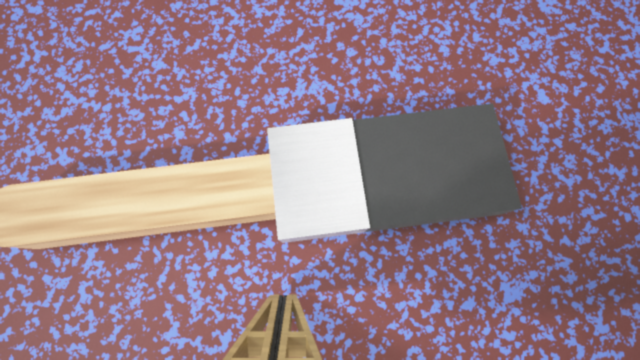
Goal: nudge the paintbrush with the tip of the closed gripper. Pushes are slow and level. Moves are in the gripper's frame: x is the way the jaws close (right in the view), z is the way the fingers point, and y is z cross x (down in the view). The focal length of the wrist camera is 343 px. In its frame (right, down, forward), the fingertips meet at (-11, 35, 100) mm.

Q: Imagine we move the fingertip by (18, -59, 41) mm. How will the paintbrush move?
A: It slides, and turns counterclockwise by about 30° (seen from above).

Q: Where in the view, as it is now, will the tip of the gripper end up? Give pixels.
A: (340, 79)

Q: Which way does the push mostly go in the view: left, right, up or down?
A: up

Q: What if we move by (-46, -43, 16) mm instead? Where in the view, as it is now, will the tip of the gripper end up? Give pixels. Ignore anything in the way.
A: (126, 141)
